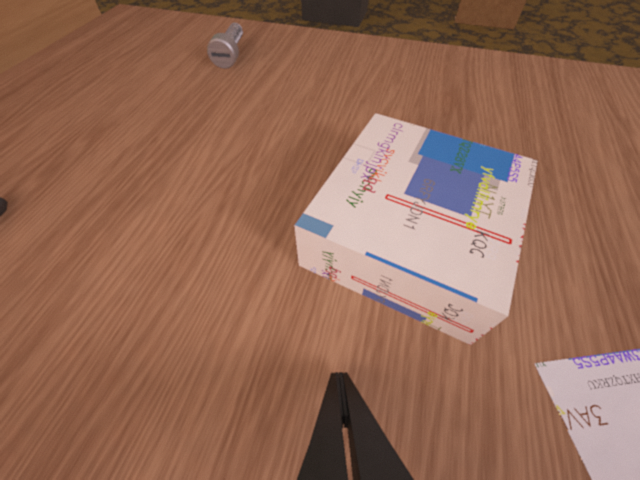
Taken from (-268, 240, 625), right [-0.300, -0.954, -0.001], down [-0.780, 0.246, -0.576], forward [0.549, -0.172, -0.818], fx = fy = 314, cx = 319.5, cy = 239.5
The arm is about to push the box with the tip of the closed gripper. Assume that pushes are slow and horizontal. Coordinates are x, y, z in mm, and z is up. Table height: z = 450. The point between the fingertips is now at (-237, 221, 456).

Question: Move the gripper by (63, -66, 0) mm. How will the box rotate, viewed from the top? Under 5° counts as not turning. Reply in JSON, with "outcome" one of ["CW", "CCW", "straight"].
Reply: {"outcome": "straight"}
